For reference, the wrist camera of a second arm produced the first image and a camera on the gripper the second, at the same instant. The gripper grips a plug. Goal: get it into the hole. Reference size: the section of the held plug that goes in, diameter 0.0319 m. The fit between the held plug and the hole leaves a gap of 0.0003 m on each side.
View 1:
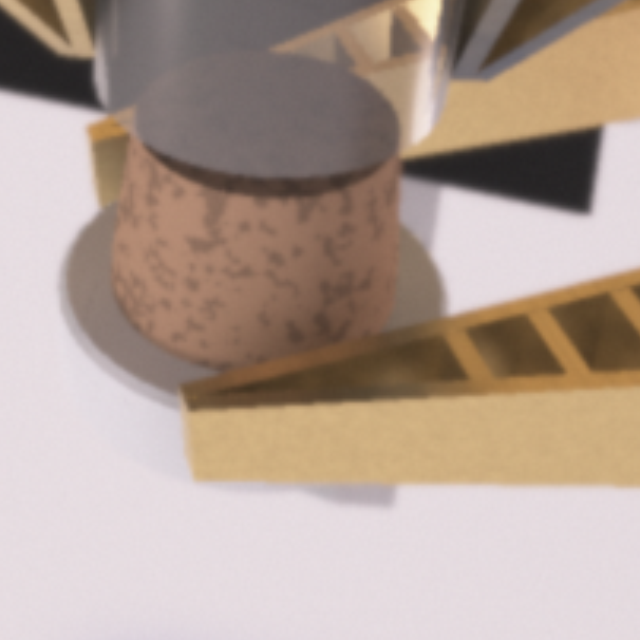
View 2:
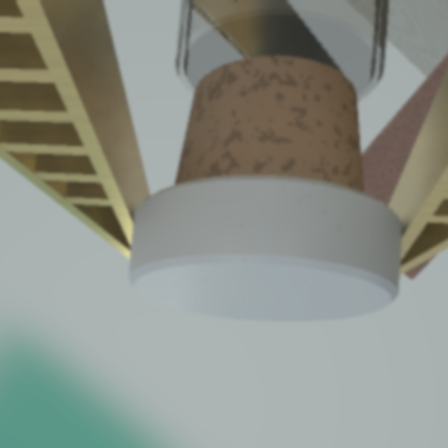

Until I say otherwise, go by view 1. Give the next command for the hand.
It's lined up and straight, so slide it straight in.
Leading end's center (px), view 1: (266, 118)
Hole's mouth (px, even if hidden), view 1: (269, 76)
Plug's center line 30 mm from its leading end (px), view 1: (246, 331)
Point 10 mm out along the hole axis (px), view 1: (262, 157)
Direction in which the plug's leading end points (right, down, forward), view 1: [-0.01, -0.76, -0.65]
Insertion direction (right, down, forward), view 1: [-0.01, -0.76, -0.65]
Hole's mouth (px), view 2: (277, 72)
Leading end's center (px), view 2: (274, 100)
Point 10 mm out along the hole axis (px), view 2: (272, 128)
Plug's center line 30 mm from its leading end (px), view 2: (261, 272)
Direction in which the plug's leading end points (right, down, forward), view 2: [0.08, -0.99, 0.06]
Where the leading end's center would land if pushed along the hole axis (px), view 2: (276, 72)
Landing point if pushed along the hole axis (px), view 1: (269, 77)

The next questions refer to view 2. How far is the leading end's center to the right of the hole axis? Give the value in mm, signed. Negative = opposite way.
-0.2
